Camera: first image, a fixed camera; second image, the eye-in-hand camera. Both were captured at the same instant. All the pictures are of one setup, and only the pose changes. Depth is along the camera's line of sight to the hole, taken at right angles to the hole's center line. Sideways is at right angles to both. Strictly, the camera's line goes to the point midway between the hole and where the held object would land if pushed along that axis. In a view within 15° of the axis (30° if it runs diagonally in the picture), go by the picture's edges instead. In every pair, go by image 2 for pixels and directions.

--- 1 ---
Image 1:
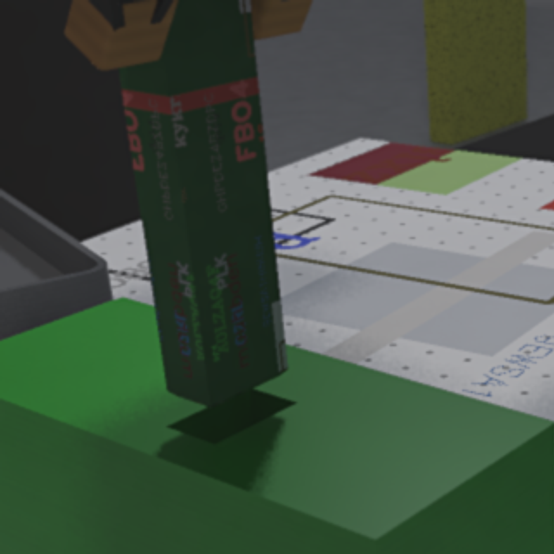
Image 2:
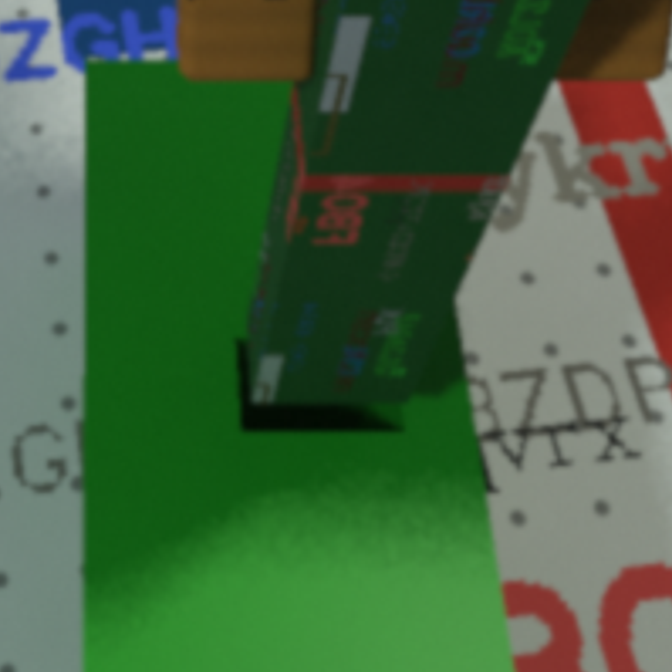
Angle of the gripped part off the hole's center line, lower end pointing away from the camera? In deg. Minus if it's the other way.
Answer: 0
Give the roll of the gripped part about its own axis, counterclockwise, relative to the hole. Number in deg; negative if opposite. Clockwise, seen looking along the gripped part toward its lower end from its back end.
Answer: 0
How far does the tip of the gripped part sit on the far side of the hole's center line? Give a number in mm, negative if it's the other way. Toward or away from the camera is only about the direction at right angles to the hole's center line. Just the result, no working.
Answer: 0.0
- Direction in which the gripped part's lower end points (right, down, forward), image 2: [0.00, 0.57, 0.82]

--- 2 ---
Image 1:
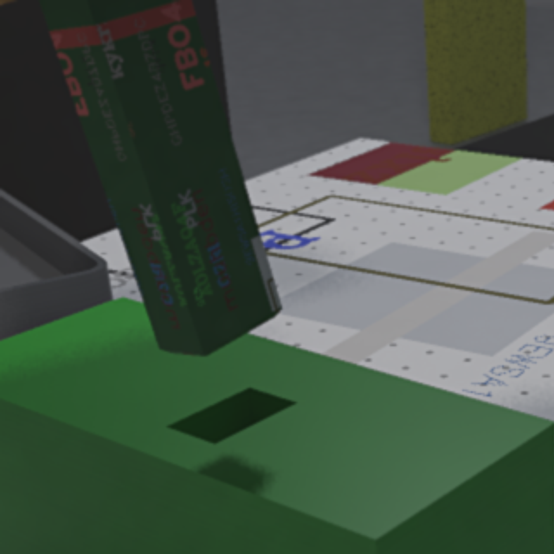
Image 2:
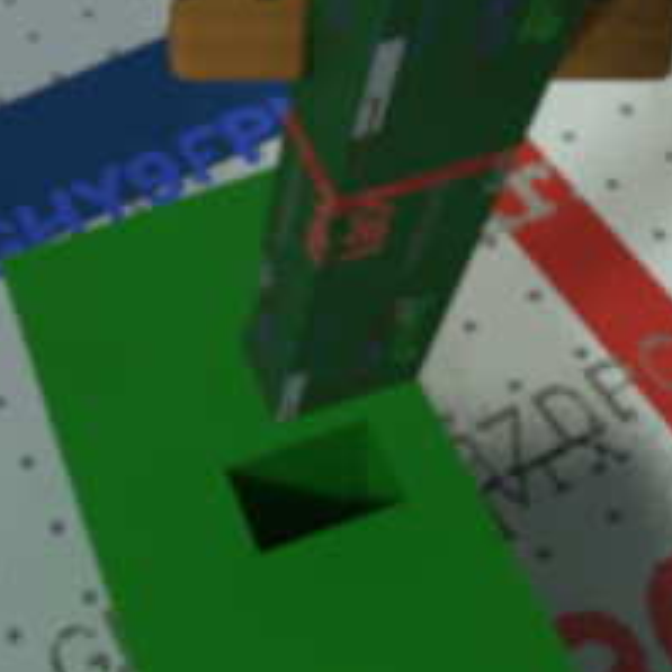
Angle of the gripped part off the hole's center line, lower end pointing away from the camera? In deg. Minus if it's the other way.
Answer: +6
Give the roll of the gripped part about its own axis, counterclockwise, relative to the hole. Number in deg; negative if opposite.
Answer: +1
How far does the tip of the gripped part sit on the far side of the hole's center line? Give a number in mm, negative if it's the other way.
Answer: +5.7
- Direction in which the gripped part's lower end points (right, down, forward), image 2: [0.00, 0.57, 0.82]
